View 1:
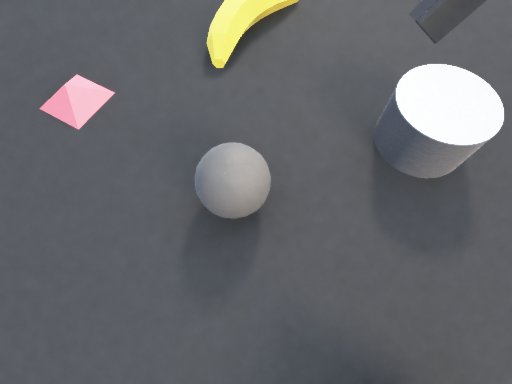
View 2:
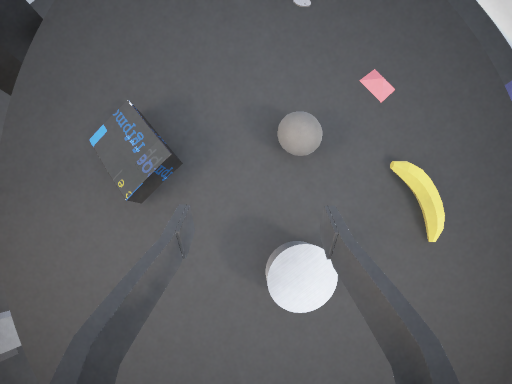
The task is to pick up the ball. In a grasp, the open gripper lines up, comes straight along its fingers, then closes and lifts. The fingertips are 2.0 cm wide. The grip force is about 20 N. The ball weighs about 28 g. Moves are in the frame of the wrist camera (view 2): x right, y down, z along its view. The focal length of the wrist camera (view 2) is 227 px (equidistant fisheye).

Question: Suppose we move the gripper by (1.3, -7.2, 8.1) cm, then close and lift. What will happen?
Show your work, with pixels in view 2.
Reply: Open fingertips: (231, 132) and (309, 133)
Their height above the table: 2.9 cm
Way in: a finger hits the ball at (312, 137).
Answer: A finger hits the ball on the way in.

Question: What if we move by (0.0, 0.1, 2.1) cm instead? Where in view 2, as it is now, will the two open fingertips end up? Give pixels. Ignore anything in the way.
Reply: (201, 216) and (312, 217)

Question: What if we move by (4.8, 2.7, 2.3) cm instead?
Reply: (271, 253) and (370, 249)

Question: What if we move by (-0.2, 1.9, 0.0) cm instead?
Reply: (190, 250) and (316, 251)

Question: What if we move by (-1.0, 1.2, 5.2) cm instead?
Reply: (198, 225) and (290, 226)
